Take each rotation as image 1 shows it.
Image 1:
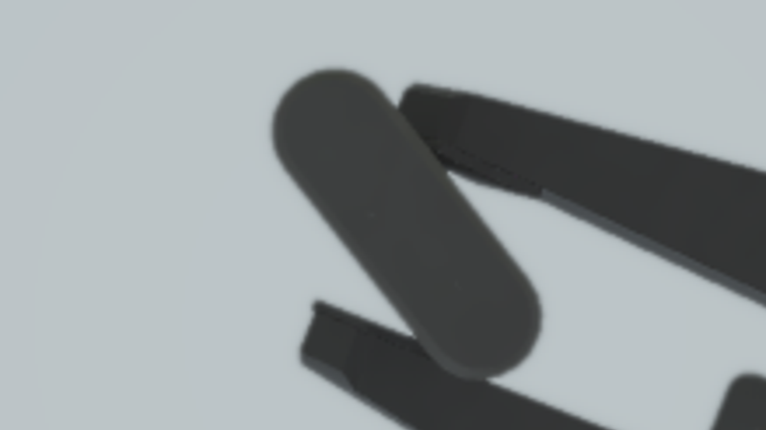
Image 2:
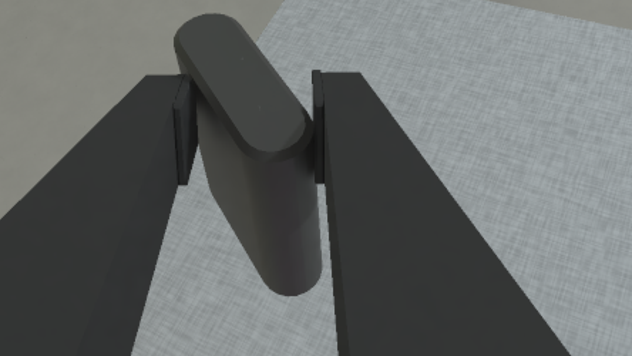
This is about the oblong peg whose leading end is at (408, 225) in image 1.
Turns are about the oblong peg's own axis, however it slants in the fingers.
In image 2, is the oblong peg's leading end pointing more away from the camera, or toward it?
away
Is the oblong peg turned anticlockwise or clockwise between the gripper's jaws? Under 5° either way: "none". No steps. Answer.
clockwise
